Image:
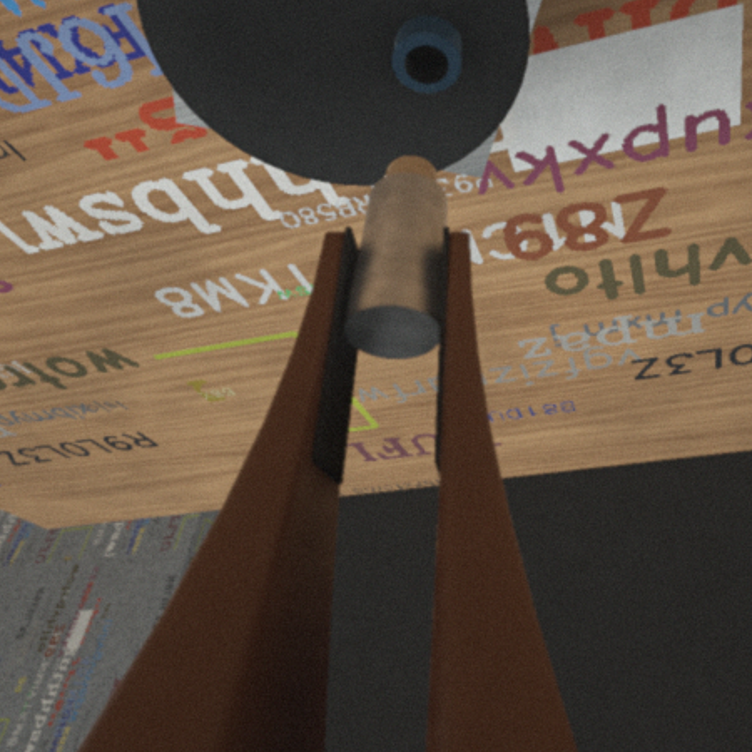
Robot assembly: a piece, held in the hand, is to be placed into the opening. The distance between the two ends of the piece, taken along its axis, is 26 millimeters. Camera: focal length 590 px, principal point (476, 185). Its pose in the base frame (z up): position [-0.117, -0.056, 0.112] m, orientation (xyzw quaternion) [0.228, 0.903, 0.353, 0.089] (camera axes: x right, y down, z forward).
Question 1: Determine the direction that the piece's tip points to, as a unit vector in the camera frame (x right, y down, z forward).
[0.00, -0.68, 0.73]
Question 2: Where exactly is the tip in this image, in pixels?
(412, 174)
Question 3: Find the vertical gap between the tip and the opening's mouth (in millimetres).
28.7
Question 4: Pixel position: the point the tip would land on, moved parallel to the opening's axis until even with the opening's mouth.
(425, 65)
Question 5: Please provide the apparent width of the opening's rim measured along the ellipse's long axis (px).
45
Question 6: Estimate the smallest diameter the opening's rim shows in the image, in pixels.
39
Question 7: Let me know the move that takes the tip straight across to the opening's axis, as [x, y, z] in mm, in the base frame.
[-0.2, 0.1, 0.0]
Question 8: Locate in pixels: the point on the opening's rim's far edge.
(424, 84)
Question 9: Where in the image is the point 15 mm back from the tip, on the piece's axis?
(402, 257)
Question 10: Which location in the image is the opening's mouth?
(426, 65)
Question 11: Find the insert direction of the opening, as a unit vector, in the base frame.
[0.00, 0.00, -1.00]
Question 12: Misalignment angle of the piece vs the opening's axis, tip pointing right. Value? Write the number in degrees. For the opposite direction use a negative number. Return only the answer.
0
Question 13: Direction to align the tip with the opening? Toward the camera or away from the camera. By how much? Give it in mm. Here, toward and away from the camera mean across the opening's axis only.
0.1 mm toward
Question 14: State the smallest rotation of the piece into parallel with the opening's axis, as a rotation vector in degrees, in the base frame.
[0, 0, 0]
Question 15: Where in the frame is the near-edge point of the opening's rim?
(428, 45)
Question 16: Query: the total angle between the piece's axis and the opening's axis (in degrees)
0
